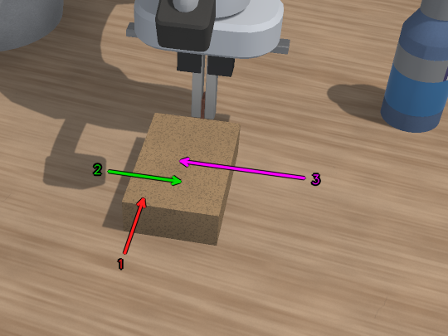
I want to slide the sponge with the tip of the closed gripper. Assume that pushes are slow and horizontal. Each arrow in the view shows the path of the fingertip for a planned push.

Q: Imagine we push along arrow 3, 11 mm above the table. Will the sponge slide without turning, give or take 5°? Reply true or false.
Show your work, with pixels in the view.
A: The push goes from [304, 178] to [181, 161].
In the view, it goes mostly left.
The center of mass is at [184, 175].
The push's line passes above the center of mass.
Pushing left, above the center of mass, turns it counterclockwise.
Answer: false
